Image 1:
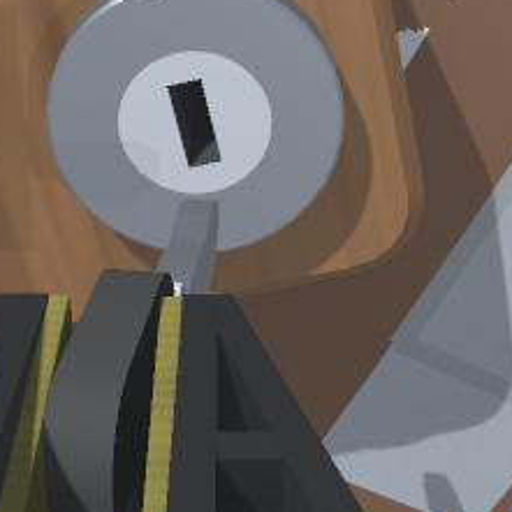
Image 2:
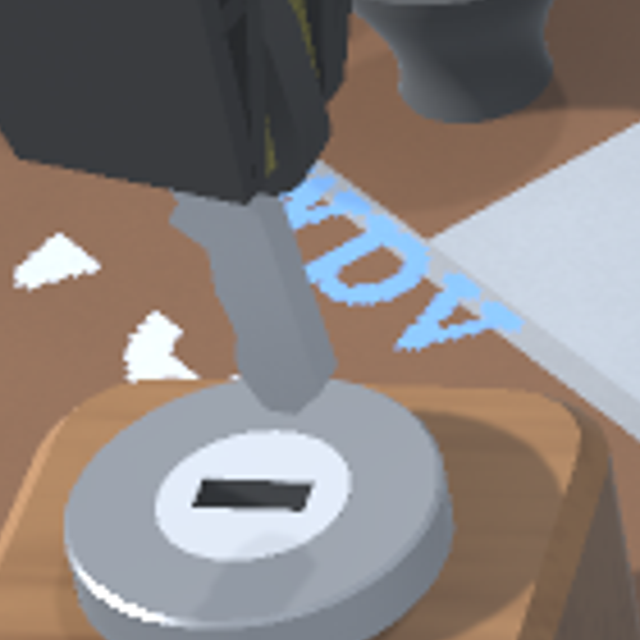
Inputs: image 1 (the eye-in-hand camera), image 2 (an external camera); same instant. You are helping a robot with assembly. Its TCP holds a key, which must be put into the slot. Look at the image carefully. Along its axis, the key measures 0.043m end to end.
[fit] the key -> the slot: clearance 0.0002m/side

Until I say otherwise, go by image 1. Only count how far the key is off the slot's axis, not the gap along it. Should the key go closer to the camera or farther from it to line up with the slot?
Closer

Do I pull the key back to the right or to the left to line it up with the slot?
left

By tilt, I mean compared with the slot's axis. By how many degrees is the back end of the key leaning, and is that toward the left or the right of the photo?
7°, toward the left.

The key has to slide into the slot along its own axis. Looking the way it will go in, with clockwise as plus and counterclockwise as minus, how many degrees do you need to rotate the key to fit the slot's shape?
-13°
